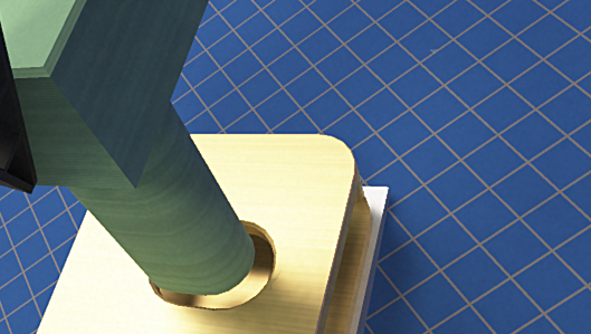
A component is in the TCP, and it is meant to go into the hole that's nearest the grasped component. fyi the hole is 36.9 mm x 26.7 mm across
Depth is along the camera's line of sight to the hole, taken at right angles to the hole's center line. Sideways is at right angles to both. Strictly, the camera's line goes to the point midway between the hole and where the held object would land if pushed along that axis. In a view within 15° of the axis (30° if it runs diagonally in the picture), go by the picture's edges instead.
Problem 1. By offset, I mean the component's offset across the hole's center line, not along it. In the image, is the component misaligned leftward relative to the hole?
Yes
